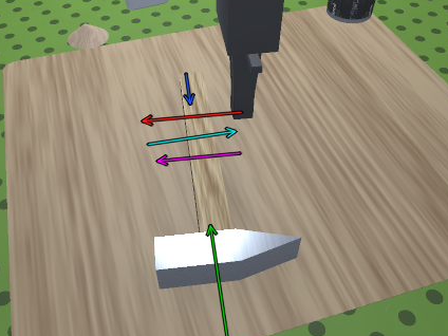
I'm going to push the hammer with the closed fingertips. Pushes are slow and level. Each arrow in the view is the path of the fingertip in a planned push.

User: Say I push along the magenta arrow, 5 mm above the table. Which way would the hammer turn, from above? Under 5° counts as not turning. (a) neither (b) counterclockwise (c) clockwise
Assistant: b
